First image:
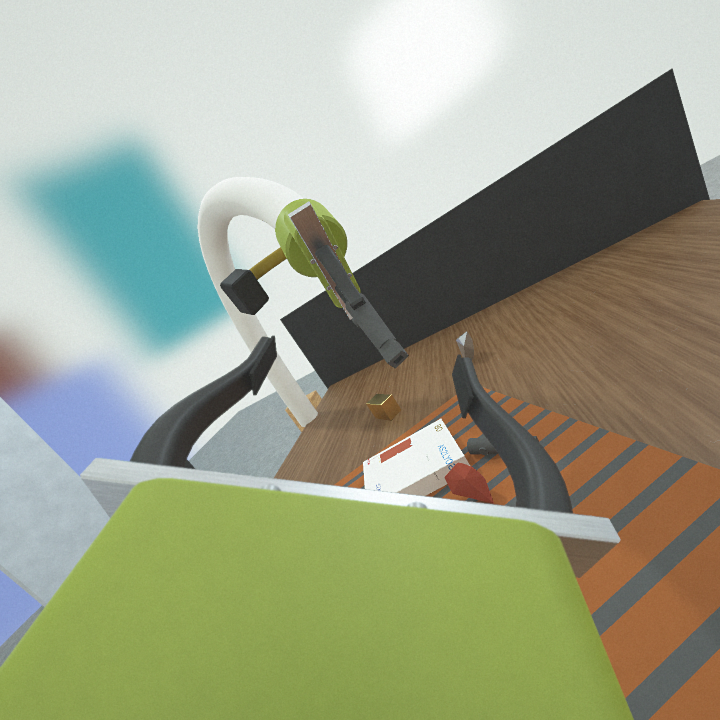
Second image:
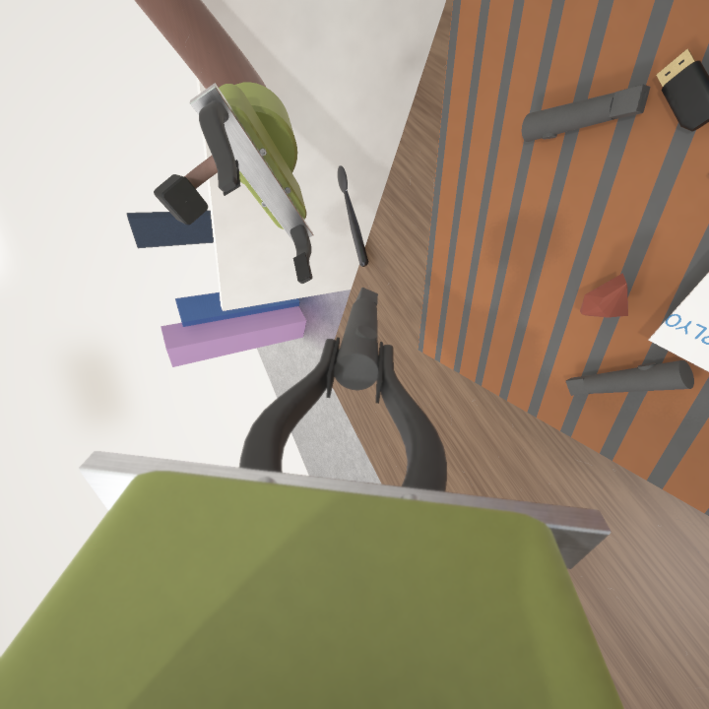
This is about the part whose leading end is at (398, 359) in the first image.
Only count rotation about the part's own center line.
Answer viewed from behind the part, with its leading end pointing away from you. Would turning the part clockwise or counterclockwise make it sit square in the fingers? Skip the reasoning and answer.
counterclockwise
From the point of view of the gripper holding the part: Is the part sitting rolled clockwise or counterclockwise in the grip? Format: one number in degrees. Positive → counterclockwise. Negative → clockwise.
-18
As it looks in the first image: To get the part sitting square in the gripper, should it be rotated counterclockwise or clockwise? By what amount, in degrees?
clockwise, 18 degrees
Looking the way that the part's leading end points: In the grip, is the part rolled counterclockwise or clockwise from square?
clockwise
